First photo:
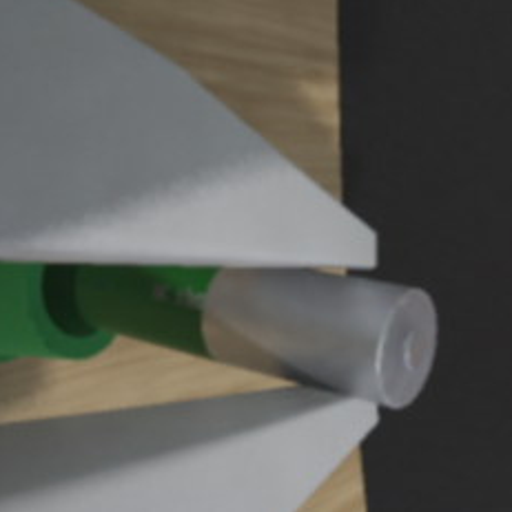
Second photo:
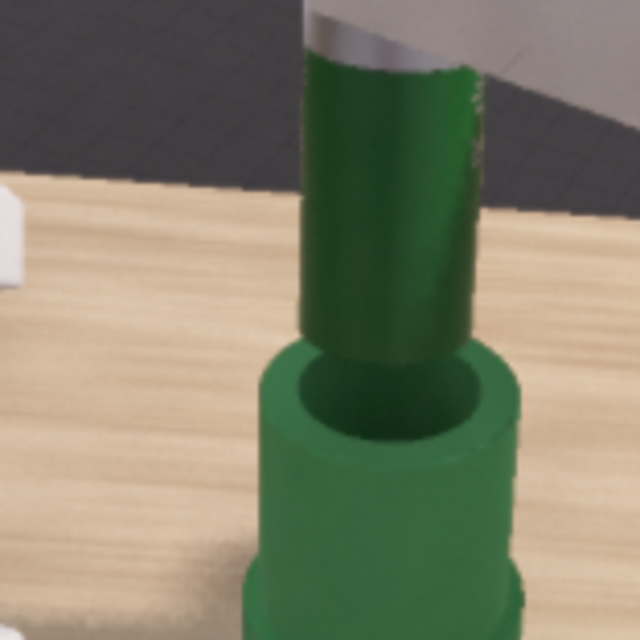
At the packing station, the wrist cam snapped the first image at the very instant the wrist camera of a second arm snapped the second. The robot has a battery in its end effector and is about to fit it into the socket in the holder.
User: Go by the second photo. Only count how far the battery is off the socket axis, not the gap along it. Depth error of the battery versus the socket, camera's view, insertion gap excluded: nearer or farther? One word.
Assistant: nearer
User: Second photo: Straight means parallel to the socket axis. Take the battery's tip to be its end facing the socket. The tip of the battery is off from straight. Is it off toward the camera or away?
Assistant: toward
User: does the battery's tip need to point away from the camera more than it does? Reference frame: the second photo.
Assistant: yes
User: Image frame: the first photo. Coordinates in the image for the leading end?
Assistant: [109, 280]
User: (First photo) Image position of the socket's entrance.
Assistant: [80, 286]
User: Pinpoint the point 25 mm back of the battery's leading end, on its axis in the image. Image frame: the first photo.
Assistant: [207, 304]
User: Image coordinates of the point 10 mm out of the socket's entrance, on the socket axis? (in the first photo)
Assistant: [114, 286]
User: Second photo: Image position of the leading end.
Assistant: [385, 330]
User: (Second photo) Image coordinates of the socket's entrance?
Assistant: [390, 388]
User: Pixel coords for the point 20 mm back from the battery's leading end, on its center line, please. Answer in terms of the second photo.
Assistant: [392, 152]
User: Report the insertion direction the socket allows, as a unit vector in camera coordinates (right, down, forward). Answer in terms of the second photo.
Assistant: [-0.09, 0.82, 0.56]
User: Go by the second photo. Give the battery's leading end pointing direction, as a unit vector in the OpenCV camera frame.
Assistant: [-0.08, 0.90, 0.42]
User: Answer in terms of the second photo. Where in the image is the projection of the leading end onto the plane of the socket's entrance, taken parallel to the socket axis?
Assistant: [383, 392]
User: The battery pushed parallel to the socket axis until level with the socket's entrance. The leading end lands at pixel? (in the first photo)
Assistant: [82, 281]
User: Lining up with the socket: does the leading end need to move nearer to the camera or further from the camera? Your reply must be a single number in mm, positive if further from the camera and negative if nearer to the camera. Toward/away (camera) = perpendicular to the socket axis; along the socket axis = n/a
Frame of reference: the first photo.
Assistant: -0.5
